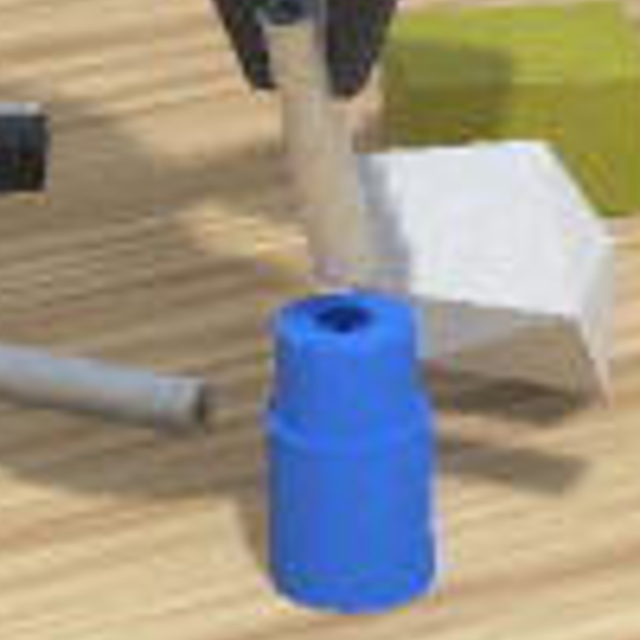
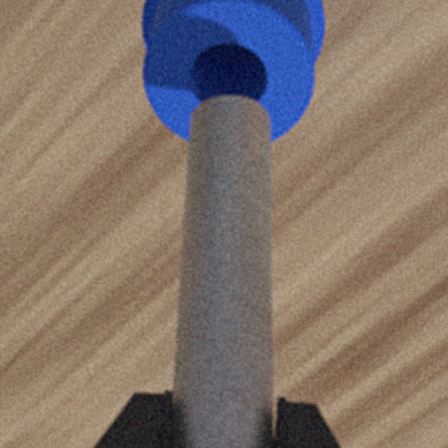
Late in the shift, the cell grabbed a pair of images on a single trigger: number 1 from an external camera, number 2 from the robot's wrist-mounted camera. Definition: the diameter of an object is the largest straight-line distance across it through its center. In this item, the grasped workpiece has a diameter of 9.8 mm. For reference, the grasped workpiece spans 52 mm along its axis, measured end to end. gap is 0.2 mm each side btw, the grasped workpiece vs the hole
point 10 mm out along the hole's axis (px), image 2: (224, 117)
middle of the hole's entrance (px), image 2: (228, 78)
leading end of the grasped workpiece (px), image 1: (343, 266)
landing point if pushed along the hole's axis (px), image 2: (233, 86)
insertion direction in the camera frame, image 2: [0.04, -0.46, 0.88]

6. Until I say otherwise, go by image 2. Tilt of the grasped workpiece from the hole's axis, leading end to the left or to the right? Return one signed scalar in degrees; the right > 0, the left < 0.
-2

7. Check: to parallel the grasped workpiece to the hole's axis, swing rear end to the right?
no
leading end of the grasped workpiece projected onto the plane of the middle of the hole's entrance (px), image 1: (345, 321)
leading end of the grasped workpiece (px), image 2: (230, 122)
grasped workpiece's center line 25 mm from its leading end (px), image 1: (318, 145)
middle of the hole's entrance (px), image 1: (343, 318)

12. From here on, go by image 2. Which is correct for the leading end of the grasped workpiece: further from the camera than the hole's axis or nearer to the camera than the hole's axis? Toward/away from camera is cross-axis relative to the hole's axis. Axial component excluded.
further

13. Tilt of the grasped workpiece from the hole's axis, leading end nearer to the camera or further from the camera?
nearer

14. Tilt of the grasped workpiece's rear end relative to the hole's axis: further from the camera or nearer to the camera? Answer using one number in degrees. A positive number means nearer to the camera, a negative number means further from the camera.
-21
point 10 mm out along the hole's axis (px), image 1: (342, 259)
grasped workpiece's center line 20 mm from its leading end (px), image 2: (226, 266)

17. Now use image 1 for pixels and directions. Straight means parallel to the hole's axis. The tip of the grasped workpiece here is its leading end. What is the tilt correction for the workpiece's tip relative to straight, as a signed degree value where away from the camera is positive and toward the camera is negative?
-20°

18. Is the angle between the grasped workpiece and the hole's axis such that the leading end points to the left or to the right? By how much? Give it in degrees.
7° right

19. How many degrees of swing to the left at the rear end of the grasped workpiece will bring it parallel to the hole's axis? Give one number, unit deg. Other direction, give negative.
-7
